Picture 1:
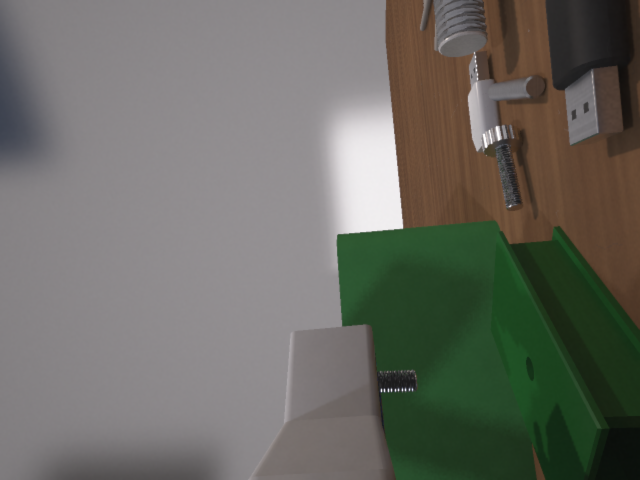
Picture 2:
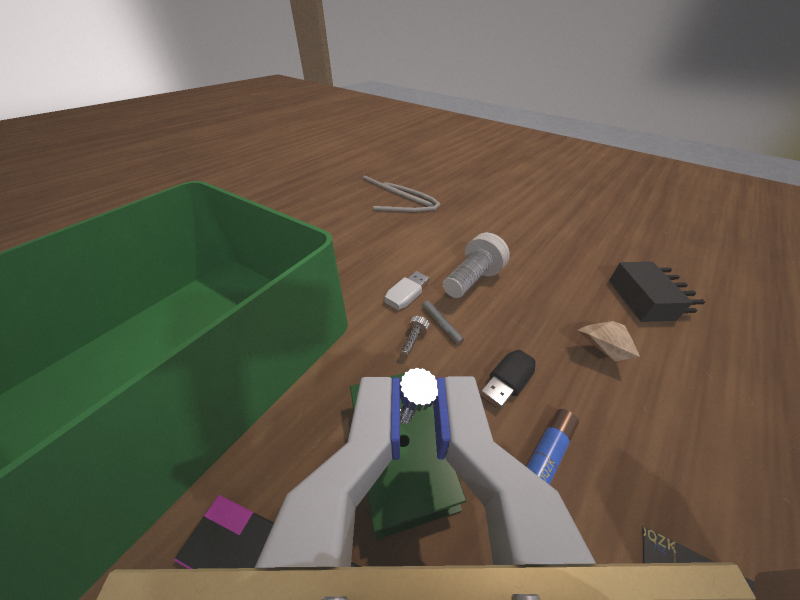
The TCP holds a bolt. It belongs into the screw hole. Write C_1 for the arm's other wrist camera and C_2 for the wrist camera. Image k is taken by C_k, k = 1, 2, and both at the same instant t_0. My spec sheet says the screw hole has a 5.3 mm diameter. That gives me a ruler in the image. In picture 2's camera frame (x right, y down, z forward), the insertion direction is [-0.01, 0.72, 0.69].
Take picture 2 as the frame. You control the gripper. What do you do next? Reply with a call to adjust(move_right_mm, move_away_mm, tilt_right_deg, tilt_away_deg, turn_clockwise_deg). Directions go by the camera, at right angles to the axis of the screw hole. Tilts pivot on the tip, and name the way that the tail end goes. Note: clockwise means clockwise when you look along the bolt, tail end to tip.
adjust(-0.5, 1.8, -10, 4, 0)
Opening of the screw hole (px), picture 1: [530, 368]
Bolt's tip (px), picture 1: [415, 380]
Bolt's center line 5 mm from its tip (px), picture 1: [393, 381]
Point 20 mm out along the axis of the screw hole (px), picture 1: [440, 373]
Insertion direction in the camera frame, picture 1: [0.99, -0.09, -0.12]
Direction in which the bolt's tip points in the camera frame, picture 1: [1.00, -0.01, 0.05]
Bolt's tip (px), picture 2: [404, 417]
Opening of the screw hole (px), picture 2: [403, 440]
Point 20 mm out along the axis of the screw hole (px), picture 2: [403, 419]
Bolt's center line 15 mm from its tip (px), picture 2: [412, 400]
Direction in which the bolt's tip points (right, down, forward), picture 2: [-0.18, 0.66, 0.73]
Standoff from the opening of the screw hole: 26 mm
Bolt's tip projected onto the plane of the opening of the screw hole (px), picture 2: [404, 445]
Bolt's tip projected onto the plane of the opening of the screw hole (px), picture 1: [532, 375]
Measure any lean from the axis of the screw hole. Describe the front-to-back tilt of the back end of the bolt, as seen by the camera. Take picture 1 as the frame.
Leaning toward the camera
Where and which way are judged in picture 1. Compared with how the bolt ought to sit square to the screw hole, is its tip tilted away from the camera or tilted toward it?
Away from the camera
